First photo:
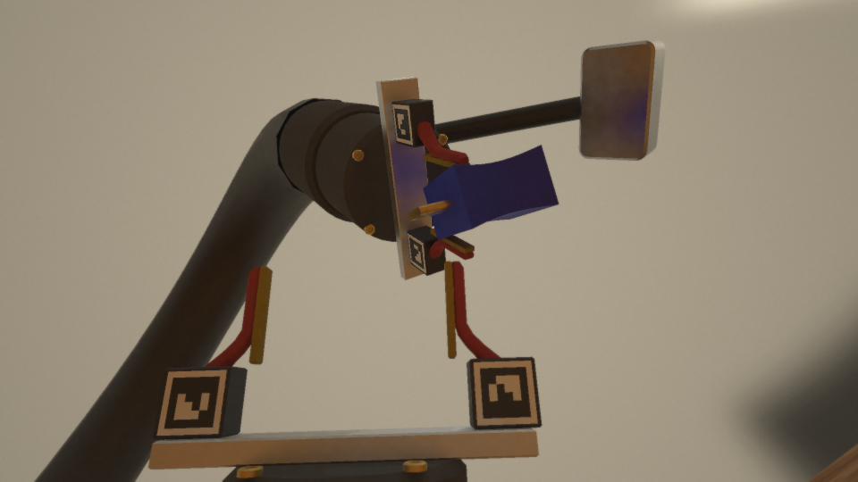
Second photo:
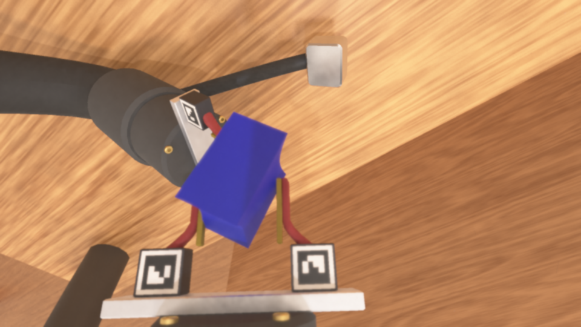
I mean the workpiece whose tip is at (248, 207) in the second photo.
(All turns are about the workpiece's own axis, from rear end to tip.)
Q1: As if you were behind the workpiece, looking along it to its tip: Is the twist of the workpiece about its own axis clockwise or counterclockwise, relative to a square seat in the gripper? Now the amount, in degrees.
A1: Clockwise, 26 deg
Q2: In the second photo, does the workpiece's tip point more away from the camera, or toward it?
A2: Away
